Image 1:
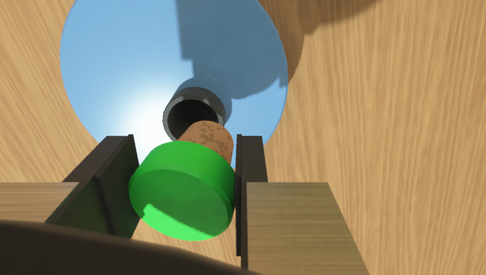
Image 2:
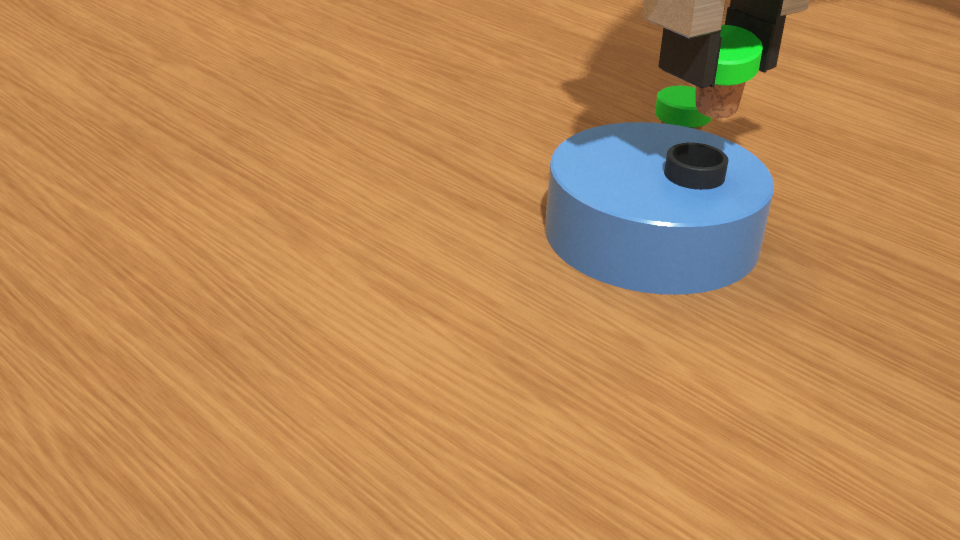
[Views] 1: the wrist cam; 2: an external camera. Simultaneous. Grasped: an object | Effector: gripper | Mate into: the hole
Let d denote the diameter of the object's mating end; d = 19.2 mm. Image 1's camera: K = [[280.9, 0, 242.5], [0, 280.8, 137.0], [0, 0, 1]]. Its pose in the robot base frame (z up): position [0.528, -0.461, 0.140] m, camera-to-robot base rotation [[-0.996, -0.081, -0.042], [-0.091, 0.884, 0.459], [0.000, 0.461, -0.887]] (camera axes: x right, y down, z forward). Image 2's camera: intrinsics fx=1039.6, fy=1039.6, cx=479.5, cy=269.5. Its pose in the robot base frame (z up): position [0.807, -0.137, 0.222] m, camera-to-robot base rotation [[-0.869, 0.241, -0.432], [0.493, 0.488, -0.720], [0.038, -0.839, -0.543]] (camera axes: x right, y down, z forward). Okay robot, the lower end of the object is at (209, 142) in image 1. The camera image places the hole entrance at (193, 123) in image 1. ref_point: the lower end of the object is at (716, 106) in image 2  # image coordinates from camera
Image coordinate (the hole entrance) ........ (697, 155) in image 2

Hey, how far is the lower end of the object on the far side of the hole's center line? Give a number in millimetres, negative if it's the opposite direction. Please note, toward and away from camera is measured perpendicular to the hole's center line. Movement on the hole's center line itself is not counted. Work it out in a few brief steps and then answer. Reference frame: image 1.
Image 1: leading end at (209, 142), hole at (193, 123)
Image 2: leading end at (716, 106), hole at (697, 155)
Let g be the gap along the axis, d the offset away from image 1's camera, and s the offset to the right in image 1
s ≈ 7.3 mm
In image 1 it looks 3.8 mm out along the axis: 0.45 g + 0.89 d - 0.07 s = 3.8
In image 2 it looks 20.0 mm out along the axis: 0.9 g - 0.37 d + 0.22 s = 20.0
Solving: g = 18.6 mm, d = -4.5 mm
Final answer: -4.5
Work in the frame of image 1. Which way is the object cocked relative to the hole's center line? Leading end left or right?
Right
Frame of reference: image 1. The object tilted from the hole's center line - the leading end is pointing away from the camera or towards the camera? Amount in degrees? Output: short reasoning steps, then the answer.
Leading end at (209, 142)
20 mm back along its center line: (189, 184)
If it were straight, that would be at (201, 178)
The difference has a component of 10.0 px away from the camera
At about 3.04 px/mm, that's 10.0 / 3.04 = 3.3 mm
Its rear end leans asin(3.3 / 20) = 9° that way, so its leading end points towards the camera
Final answer: Towards, 9°
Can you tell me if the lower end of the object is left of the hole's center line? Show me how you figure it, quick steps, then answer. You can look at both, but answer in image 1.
Leading end at (209, 142), hole at (193, 123)
Gap along the axis ≈ 18.6 mm
Pushed straight in, it lands at (214, 119)
Its miss has a component of 19.0 px right
Scale that way ≈ 2.61 px/mm
Offset = 19.0 / 2.61 = 7.3 mm
Final answer: No
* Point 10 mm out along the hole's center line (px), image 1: (188, 135)
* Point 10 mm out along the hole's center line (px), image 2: (701, 132)
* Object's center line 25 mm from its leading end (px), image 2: (724, 50)
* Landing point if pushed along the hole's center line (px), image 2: (709, 148)
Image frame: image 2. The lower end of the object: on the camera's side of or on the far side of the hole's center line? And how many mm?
Far side, 7.6 mm
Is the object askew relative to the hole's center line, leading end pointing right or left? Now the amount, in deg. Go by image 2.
Right, 1°
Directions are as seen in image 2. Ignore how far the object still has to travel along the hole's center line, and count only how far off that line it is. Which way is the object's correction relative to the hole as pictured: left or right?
Left
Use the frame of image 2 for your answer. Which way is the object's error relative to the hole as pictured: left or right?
Right
